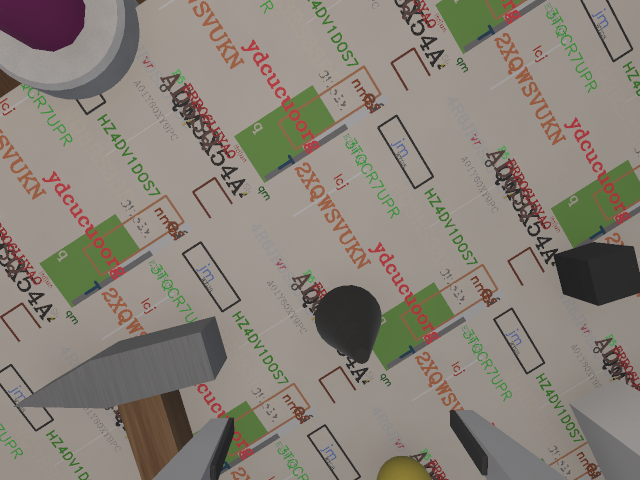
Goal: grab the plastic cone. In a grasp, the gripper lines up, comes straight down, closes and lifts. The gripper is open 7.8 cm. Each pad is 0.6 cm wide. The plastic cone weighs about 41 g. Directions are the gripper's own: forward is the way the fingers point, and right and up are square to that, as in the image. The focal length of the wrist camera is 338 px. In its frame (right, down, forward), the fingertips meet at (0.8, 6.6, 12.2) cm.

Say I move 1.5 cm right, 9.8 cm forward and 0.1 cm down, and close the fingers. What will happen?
It's held firmly, and lifts cleanly.
